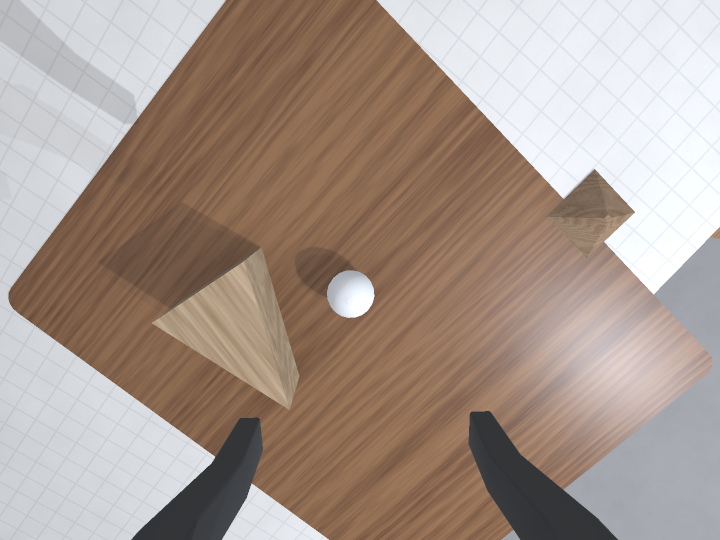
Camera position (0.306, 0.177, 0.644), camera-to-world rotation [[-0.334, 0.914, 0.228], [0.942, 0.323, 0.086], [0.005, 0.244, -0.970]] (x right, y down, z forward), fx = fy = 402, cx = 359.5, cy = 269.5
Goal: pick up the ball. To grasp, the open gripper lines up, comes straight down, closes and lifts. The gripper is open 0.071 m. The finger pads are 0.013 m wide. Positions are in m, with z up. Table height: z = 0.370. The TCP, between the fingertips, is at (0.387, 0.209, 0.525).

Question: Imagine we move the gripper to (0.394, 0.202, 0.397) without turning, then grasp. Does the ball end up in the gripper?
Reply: No
